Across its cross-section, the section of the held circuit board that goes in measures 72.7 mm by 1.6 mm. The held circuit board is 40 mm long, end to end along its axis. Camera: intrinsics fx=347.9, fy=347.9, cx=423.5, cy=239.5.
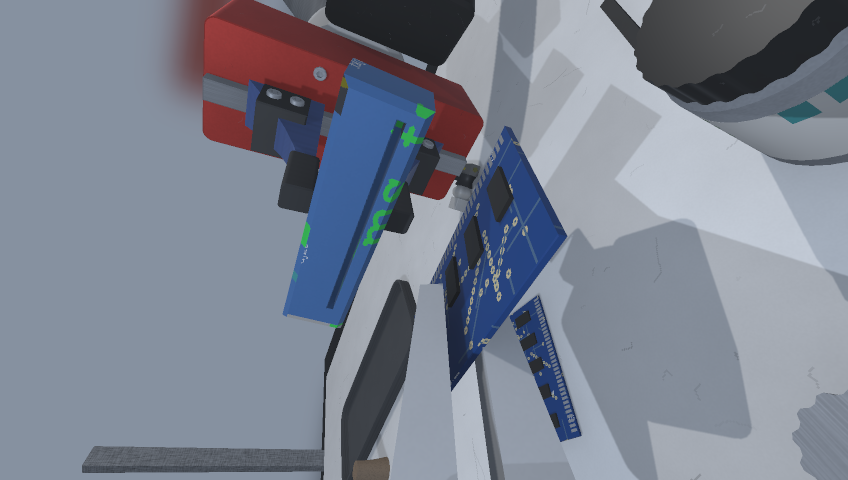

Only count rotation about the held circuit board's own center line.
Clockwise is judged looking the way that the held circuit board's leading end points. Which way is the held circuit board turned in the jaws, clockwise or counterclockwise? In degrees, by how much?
clockwise, 21°
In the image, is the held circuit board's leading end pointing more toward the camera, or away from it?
away
